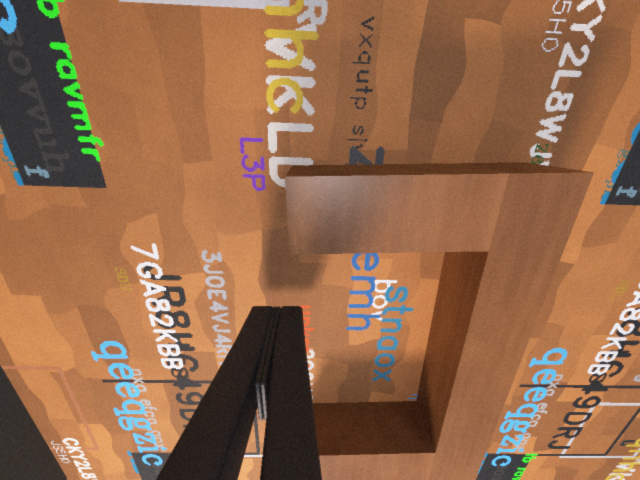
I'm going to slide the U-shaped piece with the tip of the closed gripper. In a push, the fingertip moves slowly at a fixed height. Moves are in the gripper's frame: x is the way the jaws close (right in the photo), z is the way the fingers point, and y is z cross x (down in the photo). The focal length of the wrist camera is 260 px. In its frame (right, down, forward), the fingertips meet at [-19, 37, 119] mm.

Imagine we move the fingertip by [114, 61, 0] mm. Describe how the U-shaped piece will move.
It slides, and turns counterclockwise by about 20° (seen from above).

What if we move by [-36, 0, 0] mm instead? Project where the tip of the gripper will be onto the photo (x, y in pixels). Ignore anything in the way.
[198, 321]

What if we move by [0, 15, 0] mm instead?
[279, 347]

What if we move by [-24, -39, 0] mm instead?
[212, 241]

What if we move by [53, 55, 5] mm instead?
[378, 395]
